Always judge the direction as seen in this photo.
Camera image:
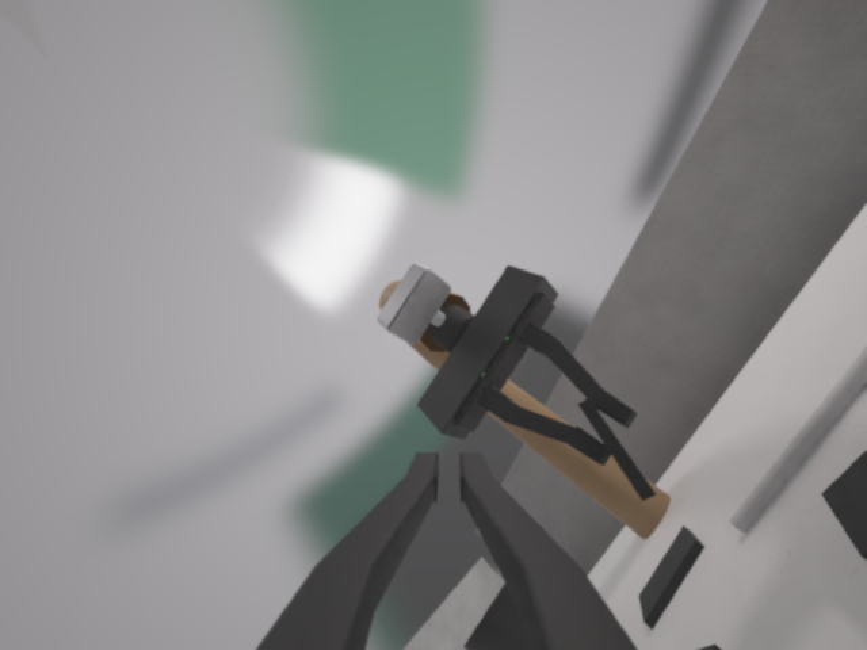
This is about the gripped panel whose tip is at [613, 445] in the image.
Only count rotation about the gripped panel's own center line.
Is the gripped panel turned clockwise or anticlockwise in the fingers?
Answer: Clockwise
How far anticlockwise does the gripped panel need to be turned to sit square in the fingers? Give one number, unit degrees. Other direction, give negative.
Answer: 25.6
